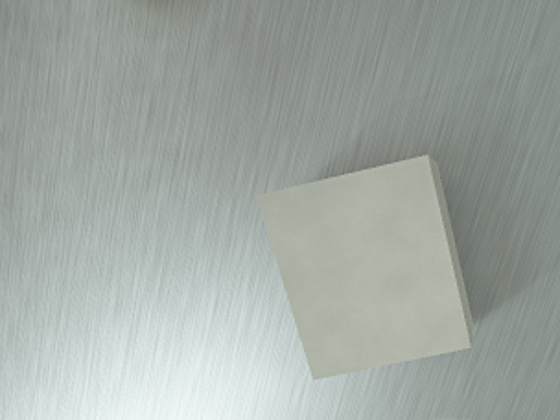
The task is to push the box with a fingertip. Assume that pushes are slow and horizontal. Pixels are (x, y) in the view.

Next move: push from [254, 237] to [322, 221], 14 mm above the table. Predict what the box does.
It slides, and turns clockwise by about 15° (seen from above).
